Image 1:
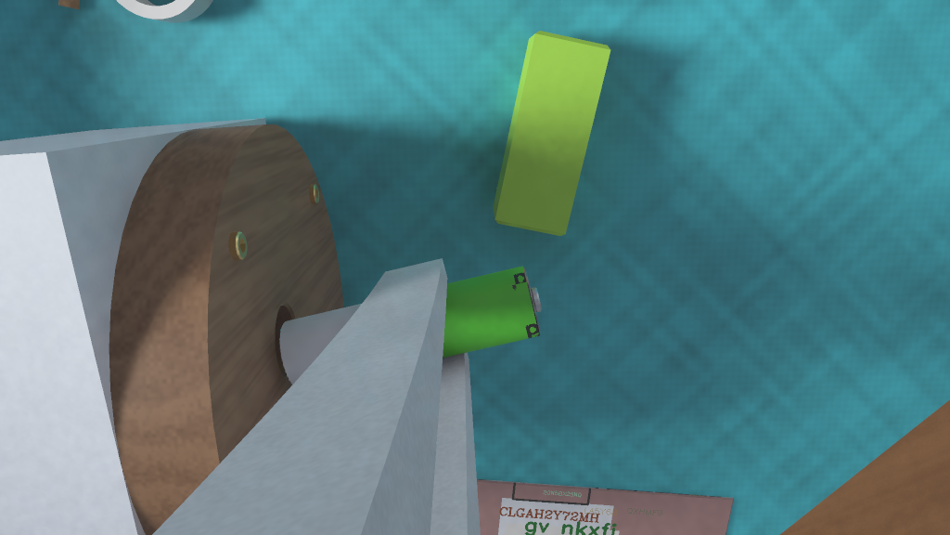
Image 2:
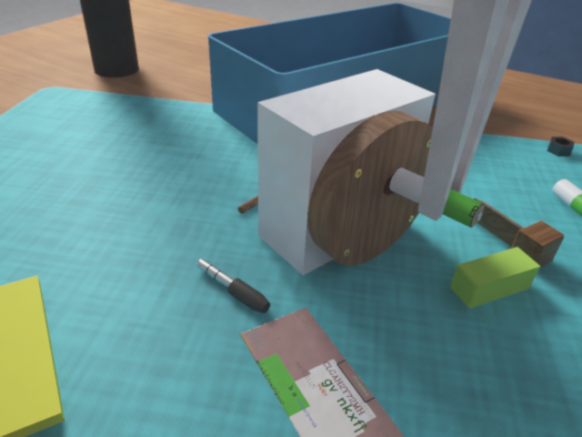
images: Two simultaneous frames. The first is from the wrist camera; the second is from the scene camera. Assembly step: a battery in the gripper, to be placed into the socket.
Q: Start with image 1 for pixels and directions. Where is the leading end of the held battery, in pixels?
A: (292, 355)
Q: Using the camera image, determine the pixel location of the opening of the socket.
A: (287, 340)
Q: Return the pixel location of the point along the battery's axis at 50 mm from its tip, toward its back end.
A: (532, 300)
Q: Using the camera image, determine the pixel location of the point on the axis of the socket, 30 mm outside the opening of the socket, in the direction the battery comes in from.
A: (428, 331)
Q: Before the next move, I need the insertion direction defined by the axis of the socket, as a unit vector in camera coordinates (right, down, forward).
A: [-1.00, 0.07, 0.02]
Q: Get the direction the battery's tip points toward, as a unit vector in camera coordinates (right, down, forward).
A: [-0.97, 0.23, 0.06]
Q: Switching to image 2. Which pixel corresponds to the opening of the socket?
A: (392, 184)
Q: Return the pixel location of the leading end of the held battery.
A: (396, 179)
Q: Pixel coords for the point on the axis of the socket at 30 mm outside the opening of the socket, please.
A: (433, 209)
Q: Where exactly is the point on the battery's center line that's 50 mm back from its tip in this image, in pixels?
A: (477, 215)
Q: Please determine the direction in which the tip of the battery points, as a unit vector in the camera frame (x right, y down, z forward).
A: [-0.74, -0.43, 0.52]
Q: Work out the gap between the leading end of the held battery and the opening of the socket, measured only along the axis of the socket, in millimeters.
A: 2.5 mm
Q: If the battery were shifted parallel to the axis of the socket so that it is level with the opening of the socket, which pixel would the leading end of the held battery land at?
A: (393, 177)
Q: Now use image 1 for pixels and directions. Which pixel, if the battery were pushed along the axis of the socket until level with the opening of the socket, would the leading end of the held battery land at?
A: (280, 356)
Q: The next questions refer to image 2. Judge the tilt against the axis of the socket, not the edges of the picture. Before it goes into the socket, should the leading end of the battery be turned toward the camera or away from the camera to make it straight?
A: away
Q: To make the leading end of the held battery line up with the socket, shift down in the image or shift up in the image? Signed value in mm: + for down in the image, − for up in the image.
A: 3.7
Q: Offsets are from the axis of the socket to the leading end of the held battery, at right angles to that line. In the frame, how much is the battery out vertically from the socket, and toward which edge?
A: 3.7 mm, toward the top edge
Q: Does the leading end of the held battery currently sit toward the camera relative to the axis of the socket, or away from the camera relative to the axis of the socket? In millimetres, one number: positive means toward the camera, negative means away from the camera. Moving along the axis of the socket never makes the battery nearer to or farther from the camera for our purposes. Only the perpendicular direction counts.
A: 4.3
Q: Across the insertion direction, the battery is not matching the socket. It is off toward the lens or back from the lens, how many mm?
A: Toward the lens, 4.3 mm.
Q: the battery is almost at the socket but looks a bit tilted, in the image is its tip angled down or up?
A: its tip is angled down.
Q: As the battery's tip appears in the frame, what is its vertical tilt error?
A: Tip tilted down
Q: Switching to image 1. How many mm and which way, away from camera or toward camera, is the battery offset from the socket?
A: 4.7 mm toward the camera.
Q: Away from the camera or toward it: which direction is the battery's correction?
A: Away from the camera.
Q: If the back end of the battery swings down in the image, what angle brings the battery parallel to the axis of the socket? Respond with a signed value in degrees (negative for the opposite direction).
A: 9
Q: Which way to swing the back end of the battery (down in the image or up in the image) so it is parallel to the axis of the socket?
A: down
